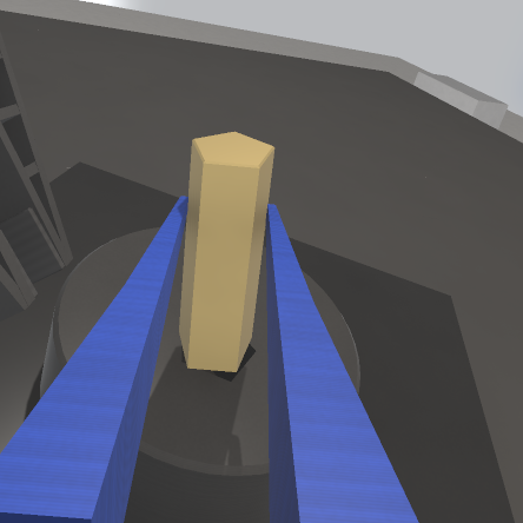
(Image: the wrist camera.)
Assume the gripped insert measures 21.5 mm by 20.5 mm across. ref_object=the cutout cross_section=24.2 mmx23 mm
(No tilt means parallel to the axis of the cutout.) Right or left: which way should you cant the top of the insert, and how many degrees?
Right, 9 degrees
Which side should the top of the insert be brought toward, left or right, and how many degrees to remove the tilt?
Right, 9°
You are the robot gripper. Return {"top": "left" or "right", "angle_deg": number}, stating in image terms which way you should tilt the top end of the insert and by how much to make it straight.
{"top": "right", "angle_deg": 9}
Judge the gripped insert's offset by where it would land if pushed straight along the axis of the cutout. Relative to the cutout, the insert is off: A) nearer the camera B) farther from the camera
A
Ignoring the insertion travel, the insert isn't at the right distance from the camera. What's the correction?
Move it farther from the camera.
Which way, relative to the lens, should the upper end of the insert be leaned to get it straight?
Away from the lens
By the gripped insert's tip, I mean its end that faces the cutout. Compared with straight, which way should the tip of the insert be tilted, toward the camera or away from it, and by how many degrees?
Toward the camera, 2°
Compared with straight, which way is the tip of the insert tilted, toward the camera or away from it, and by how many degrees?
Away from the camera, 2°
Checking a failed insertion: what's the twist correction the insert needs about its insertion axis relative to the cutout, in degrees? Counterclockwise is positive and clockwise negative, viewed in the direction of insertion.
-12°
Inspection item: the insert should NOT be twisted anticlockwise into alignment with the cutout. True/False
True
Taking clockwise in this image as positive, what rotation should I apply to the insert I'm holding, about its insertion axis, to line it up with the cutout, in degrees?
+12°
